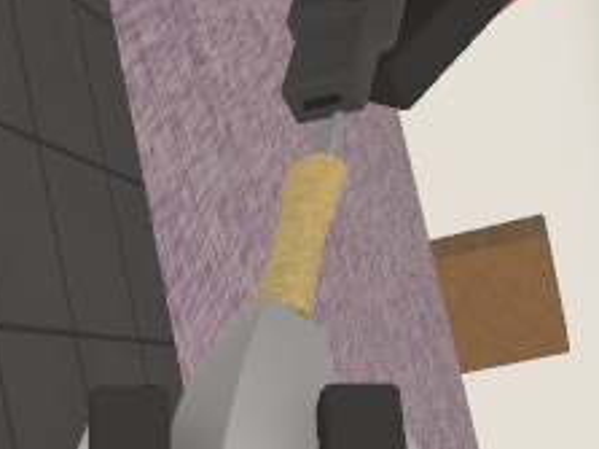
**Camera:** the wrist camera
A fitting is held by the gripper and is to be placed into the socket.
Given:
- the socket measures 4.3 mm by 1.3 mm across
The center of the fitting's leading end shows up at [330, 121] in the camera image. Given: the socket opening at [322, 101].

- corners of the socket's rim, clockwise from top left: [300, 101], [339, 92], [344, 102], [305, 111]
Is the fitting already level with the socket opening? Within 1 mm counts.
yes
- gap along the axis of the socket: 0.4 mm
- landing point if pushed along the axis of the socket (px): [331, 118]
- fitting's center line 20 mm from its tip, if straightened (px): [294, 262]
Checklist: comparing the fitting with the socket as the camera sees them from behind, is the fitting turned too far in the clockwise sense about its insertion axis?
No
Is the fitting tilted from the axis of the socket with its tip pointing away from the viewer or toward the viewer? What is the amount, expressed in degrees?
0°
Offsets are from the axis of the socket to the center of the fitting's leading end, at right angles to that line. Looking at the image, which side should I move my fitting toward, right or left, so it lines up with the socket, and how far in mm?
Left, 1.3 mm
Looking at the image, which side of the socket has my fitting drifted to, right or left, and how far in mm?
Right, 1.3 mm
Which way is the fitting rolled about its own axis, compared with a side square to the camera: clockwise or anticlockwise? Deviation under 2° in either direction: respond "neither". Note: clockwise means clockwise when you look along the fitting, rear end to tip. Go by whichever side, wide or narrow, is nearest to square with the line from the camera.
clockwise
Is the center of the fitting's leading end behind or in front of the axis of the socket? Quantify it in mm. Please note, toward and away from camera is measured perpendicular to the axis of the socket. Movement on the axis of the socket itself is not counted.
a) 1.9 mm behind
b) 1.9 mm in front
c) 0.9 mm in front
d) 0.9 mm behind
a
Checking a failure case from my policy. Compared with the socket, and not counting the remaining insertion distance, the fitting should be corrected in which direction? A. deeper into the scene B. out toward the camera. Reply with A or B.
B
